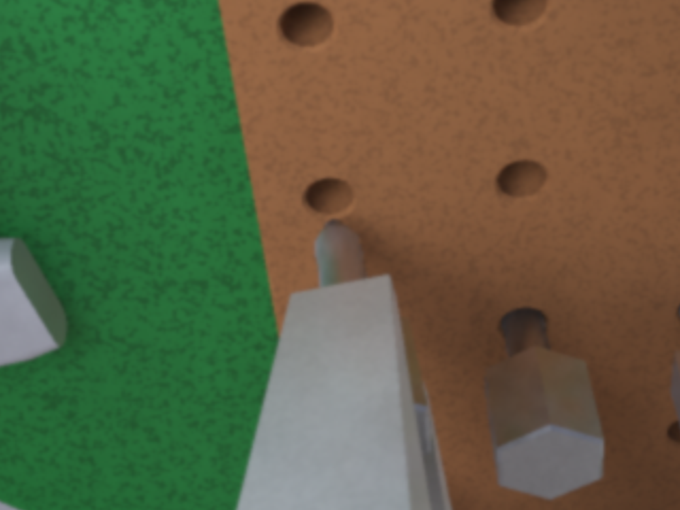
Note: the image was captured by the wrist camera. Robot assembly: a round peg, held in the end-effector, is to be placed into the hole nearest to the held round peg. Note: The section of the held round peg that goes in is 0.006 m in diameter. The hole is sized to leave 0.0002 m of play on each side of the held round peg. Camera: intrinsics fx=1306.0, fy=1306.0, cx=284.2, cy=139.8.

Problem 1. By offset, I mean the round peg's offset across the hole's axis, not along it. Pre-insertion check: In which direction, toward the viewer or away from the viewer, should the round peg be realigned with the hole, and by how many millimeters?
Toward the viewer, 3 mm
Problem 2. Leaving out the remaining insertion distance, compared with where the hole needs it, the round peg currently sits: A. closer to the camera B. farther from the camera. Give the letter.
B
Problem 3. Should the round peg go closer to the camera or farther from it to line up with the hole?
Closer
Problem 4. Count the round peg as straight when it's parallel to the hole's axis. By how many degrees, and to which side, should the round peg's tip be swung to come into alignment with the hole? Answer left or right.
5 degrees, right
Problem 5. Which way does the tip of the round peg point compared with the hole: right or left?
Left
